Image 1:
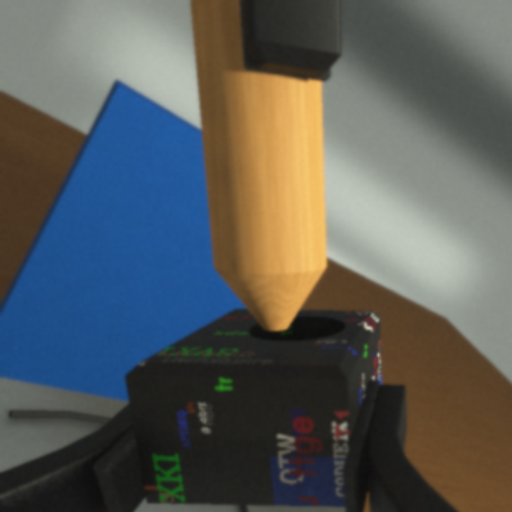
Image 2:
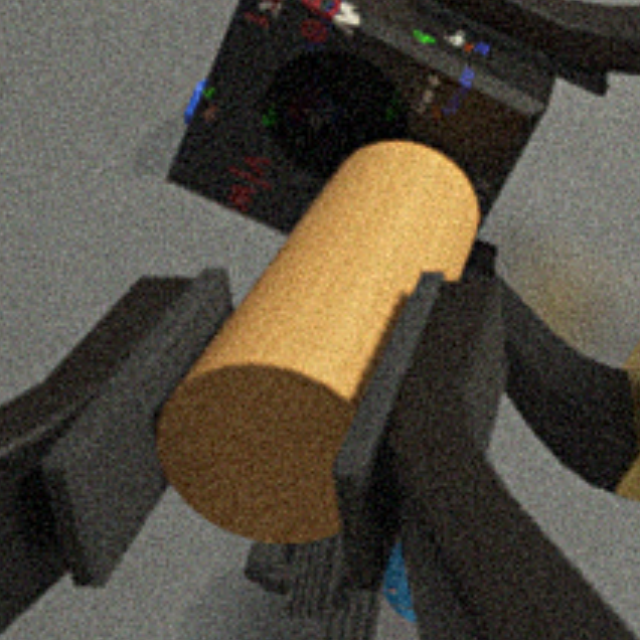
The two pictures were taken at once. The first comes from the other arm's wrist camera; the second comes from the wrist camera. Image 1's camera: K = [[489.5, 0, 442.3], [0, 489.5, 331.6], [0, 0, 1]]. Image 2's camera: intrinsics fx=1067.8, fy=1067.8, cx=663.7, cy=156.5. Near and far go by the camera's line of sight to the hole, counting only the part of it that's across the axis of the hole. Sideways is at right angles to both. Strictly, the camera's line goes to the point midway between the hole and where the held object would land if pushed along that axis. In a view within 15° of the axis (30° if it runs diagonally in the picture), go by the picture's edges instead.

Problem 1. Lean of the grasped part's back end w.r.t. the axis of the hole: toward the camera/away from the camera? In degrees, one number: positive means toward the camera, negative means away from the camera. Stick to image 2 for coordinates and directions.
1
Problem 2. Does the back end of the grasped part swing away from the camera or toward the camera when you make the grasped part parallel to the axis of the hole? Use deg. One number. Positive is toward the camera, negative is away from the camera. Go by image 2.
-1
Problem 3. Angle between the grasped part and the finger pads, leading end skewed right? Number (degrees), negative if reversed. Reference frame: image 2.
0
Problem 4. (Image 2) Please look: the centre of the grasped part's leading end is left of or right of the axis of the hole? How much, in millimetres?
right, 12.6 mm
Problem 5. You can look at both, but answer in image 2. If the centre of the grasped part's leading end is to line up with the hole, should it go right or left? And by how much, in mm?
left, 12.6 mm
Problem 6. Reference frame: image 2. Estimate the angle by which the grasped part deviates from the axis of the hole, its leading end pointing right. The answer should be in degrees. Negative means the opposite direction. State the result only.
1
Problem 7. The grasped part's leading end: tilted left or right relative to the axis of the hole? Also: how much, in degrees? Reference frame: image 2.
right, 1°
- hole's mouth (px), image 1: (298, 327)
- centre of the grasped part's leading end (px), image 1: (275, 327)
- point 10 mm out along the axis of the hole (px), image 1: (294, 276)
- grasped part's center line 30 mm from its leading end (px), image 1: (264, 137)
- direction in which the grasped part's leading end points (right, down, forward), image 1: [-0.03, 0.96, 0.26]
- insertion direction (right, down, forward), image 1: [-0.02, 0.96, 0.28]
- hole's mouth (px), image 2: (336, 118)
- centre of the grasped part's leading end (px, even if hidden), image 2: (422, 174)
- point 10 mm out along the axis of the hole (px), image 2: (311, 150)
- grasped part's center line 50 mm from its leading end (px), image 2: (288, 422)
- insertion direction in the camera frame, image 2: [0.00, -0.41, 0.91]
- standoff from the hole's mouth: 3.5 mm
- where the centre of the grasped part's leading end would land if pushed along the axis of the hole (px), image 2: (428, 163)
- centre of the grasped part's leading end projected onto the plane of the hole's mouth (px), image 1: (277, 347)
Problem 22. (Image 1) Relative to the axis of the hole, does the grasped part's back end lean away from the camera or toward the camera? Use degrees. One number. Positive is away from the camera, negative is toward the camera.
1
